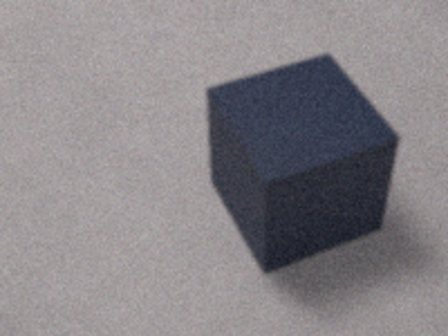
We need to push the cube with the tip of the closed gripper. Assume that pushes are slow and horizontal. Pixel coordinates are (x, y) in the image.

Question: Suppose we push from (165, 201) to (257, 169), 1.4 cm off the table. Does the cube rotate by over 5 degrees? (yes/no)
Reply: yes

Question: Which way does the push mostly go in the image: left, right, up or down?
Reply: right
